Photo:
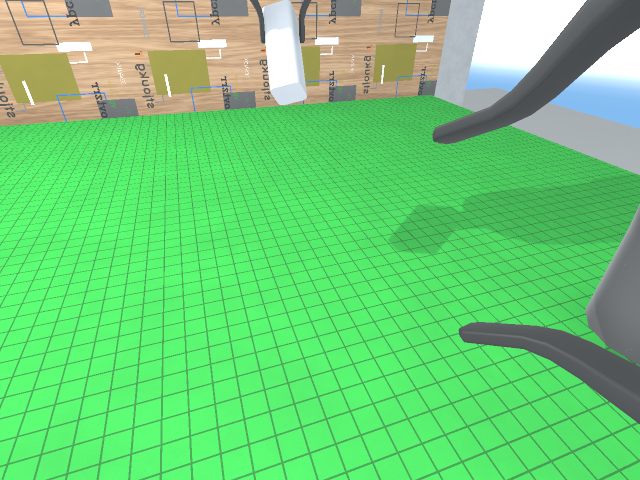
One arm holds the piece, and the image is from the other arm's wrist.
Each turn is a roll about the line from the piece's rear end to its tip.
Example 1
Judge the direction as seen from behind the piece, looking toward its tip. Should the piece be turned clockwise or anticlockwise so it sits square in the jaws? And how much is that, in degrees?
22° anticlockwise

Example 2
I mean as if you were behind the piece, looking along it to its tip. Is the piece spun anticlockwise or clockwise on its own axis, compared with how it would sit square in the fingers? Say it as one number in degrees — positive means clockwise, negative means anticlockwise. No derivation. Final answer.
22

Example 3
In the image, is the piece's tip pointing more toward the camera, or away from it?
Toward
